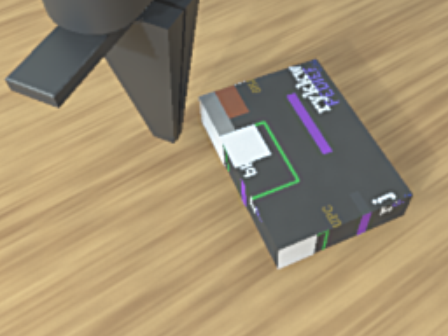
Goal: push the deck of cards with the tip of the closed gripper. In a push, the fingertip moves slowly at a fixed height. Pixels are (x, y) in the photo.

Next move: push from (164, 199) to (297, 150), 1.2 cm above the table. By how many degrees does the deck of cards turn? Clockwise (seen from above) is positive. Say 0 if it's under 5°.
0
